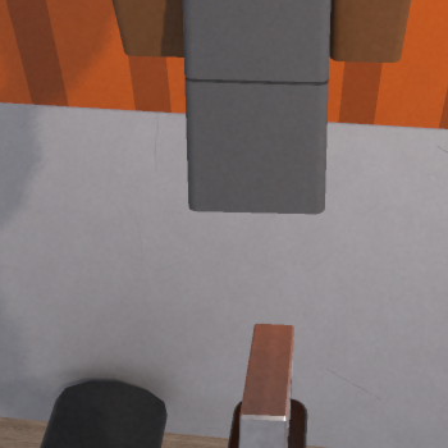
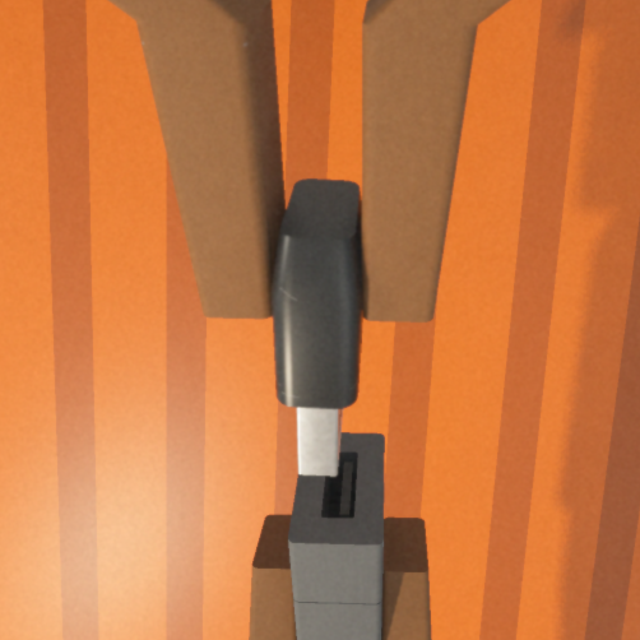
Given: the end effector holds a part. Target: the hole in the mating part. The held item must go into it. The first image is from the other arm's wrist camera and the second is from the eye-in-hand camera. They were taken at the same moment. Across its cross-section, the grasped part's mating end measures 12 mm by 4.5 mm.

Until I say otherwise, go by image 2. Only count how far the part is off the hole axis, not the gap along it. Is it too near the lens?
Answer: Yes

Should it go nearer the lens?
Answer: No

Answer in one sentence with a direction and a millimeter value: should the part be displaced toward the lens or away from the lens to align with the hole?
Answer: It should be displaced 9 mm away from the lens.

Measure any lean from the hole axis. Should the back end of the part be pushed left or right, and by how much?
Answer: Left, 1.8°

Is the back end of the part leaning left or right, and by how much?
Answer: Right, 1.8°

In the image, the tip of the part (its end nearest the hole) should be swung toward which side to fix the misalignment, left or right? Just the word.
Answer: right

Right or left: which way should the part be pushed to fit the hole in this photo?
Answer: It should be pushed to the right.

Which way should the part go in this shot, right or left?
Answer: It should go right.
